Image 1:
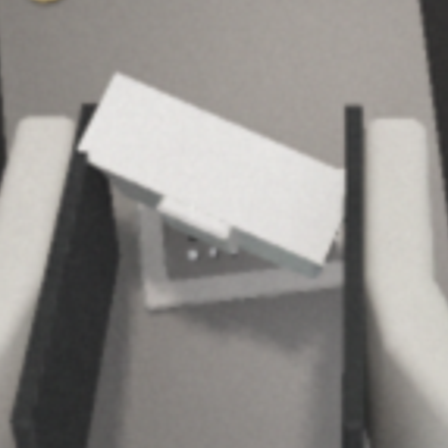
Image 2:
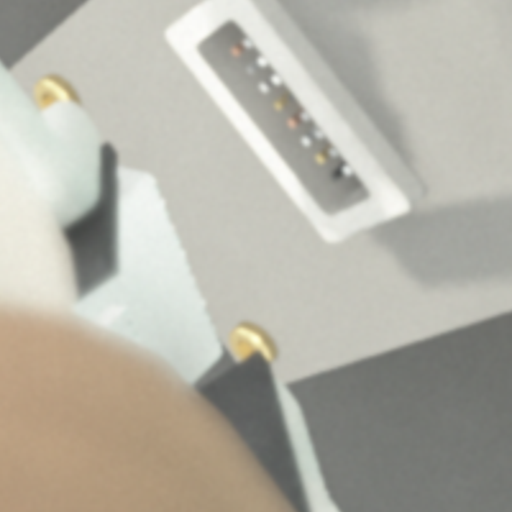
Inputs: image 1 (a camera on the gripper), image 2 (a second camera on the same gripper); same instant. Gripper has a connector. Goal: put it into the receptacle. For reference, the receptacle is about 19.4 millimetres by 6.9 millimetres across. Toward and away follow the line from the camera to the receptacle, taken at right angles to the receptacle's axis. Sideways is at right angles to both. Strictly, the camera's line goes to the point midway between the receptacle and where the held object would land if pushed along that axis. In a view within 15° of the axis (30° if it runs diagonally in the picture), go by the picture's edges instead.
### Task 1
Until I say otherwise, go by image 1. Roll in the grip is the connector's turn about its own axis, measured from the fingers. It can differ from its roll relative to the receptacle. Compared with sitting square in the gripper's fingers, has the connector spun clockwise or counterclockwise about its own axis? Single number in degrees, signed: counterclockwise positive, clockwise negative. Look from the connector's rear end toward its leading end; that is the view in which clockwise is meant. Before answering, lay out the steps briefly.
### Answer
Across its leading end, its midline runs from [216, 237] to [248, 170]
Square in the fingers, that would run from [231, 241] to [233, 167]
So it's rolled about 24° clockwise
Answer: -24

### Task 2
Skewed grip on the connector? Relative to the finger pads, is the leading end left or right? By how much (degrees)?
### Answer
Left, 1 deg

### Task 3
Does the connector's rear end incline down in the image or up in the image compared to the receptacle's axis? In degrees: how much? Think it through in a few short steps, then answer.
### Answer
Leading end at [232, 204]
10 mm back along its center line: [224, 184]
If it were straight, that would be at [227, 193]
The difference has a component of 8.7 px up in the image
At about 12.36 px/mm, that's 8.7 / 12.36 = 0.7 mm
Its rear end leans asin(0.7 / 10) = 4° that way, so its leading end points down in the image
Answer: Up, 4 deg

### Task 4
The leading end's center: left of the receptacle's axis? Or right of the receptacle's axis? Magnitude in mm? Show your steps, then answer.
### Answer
Leading end at [232, 204], receptacle at [261, 235]
Gap along the axis ≈ 17.1 mm
Pushed straight in, it lands at [239, 219]
Its miss has a component of 22.0 px left
Scale that way ≈ 10.12 px/mm
Offset = 22.0 / 10.12 = 2.2 mm
Answer: Left, 2.2 mm

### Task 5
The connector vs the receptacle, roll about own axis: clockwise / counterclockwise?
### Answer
Clockwise

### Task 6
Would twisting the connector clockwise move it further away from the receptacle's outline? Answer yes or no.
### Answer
Yes

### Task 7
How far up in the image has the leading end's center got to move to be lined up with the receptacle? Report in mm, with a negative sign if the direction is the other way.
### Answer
-1.5

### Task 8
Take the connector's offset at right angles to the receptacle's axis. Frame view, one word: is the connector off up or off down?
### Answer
up
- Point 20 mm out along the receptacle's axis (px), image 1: [256, 219]
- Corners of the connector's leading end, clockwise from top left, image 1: [151, 127], [346, 214], [316, 282], [118, 194]
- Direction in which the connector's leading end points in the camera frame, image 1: [-0.01, 0.26, 0.97]
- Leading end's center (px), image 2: [162, 258]
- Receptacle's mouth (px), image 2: [281, 120]
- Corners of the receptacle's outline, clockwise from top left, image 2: [191, 46], [232, 16], [374, 196], [327, 218]
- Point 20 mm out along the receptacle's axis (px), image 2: [135, 254]
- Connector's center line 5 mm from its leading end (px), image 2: [122, 296]
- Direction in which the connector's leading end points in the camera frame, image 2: [0.66, -0.58, 0.48]
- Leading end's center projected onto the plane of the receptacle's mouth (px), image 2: [284, 144]

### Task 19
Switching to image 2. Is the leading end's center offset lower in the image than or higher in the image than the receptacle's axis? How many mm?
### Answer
Lower, 1.7 mm
